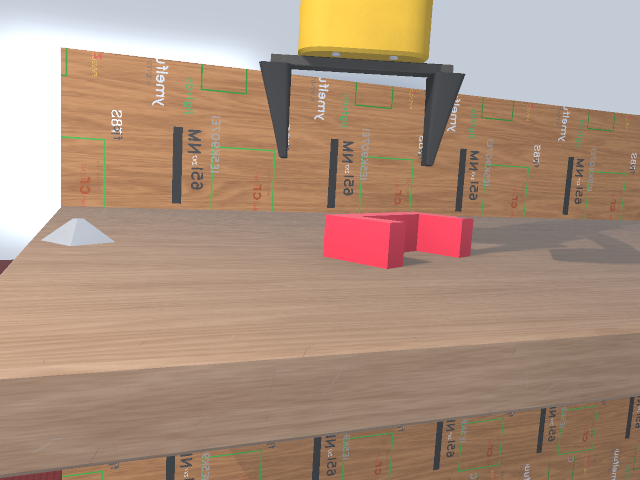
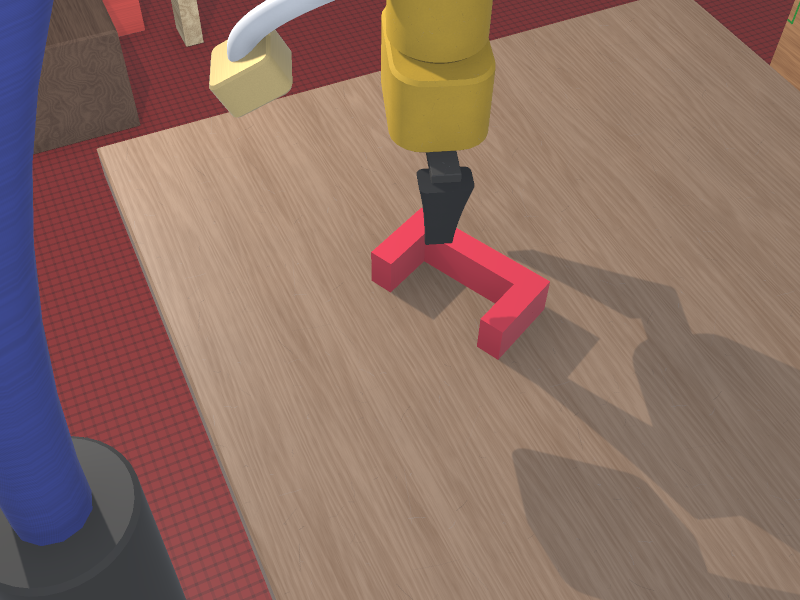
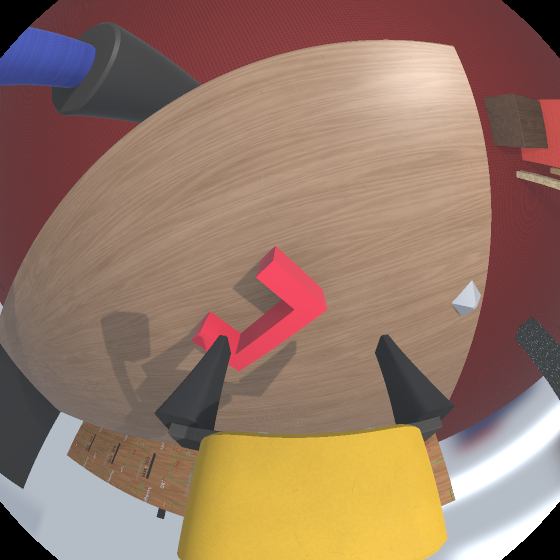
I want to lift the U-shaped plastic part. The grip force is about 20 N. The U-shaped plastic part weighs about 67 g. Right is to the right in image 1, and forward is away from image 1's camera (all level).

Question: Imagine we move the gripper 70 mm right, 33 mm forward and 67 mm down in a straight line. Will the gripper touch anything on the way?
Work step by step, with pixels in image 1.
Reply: Path of the gripper's tip: (355, 162) to (444, 263)
Height above the table: 61 mm to -6 mm
After 54 mm, a finger hits the U-shaped plastic part at (340, 214).
Answer: Yes.
